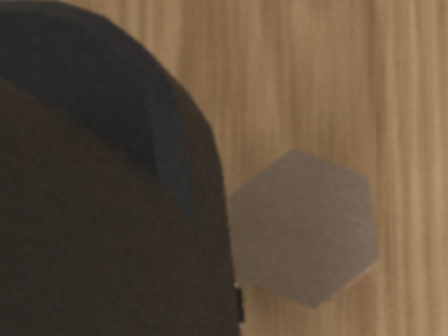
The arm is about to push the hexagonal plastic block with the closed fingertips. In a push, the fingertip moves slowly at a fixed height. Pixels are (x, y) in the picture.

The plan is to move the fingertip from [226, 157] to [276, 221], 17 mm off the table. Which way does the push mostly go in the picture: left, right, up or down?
down

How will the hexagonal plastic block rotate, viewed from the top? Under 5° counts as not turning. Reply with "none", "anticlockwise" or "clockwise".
anticlockwise
